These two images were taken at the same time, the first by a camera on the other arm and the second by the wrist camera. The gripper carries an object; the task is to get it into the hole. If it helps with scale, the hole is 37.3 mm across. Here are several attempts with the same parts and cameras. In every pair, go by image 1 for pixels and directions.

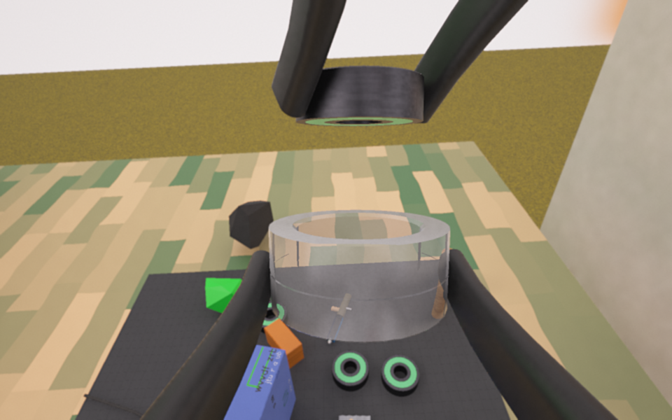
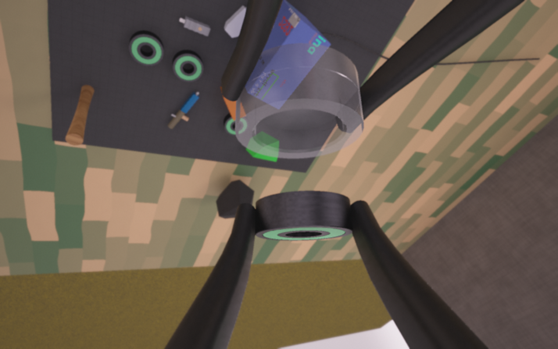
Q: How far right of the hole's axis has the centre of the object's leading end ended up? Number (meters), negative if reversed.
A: 0.0000

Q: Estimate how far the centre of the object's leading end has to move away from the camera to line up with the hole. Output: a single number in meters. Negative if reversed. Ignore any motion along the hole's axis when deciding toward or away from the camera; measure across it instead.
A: 0.0000

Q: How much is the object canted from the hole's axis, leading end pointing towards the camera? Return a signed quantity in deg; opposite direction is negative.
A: 0

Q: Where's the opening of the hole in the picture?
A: (358, 223)

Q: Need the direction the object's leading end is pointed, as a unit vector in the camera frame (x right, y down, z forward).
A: [0.00, 0.99, 0.15]

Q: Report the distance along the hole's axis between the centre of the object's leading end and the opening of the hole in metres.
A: 0.0299 m

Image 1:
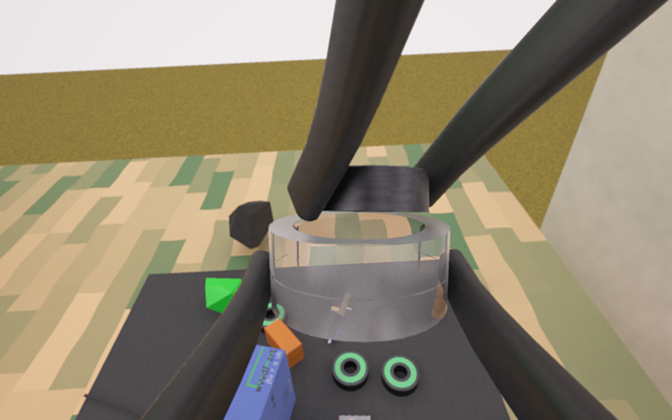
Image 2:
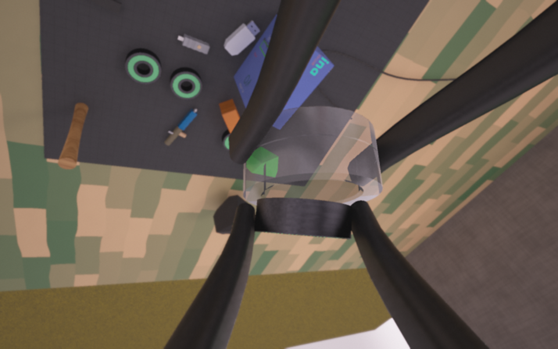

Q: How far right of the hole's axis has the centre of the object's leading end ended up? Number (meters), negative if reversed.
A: 0.0028

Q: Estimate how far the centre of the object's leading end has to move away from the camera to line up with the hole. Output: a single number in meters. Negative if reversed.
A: -0.0015

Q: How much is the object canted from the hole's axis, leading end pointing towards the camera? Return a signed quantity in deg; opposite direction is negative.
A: 10

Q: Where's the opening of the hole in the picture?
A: (358, 223)

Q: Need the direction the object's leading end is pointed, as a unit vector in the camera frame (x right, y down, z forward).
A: [-0.01, 1.00, -0.02]

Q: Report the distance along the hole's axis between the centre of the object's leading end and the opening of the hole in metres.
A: 0.0035 m
